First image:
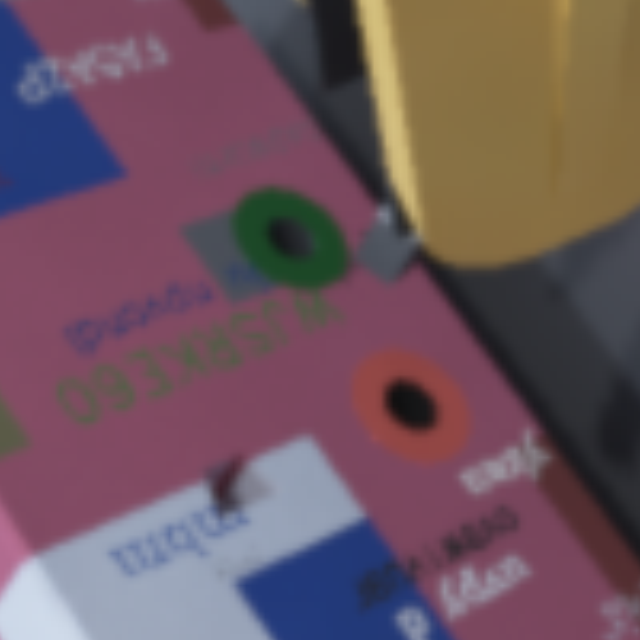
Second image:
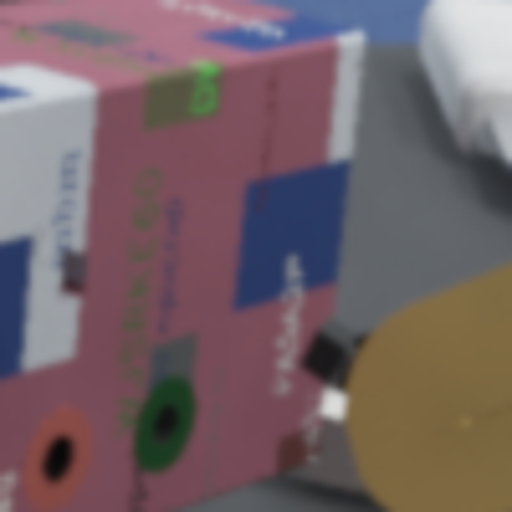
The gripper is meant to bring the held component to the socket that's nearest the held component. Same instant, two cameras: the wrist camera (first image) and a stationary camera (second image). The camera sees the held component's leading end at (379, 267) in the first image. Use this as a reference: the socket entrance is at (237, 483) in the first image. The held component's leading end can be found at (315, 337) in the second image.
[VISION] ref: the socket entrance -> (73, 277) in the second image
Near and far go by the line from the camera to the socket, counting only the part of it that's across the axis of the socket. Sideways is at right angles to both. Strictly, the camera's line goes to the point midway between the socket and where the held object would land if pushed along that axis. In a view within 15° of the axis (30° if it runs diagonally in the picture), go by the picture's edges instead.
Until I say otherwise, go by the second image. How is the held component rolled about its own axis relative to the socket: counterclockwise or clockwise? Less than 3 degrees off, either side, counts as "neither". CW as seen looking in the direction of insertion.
Counterclockwise
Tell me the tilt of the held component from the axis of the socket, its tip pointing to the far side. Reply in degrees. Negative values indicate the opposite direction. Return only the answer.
-24
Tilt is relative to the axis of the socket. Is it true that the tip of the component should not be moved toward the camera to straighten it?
Yes
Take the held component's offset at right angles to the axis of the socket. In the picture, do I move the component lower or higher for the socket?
Move it lower in the picture.
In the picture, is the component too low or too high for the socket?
It's too high in the picture.
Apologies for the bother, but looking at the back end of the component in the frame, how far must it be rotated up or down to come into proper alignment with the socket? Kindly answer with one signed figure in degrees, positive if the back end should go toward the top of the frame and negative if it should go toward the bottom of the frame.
+17°
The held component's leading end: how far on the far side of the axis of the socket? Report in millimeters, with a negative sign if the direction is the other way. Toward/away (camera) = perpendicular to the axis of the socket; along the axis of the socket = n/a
0.4
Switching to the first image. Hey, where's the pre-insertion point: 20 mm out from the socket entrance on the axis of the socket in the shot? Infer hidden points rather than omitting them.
(358, 323)
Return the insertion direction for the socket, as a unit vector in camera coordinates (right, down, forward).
[-0.45, 0.62, 0.64]
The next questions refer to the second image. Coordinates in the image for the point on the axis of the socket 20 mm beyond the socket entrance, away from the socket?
(255, 333)
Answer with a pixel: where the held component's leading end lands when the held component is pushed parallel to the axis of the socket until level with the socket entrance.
(79, 265)
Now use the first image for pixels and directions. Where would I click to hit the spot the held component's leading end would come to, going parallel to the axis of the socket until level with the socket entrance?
(220, 478)
